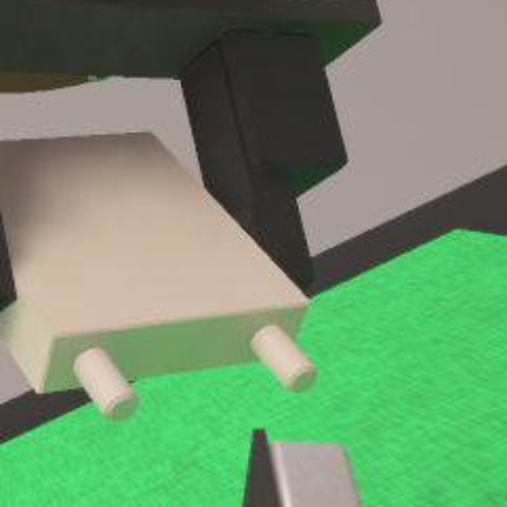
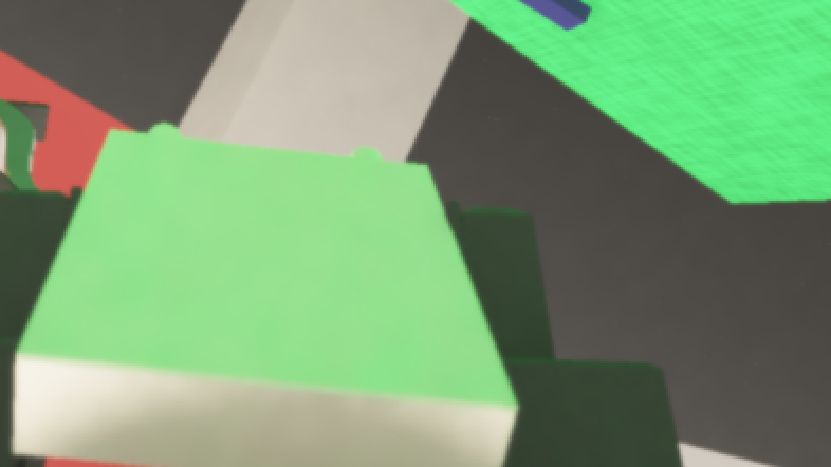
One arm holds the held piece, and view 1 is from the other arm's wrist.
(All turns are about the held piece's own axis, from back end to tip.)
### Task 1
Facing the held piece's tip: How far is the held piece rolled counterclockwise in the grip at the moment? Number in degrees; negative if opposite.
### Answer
4
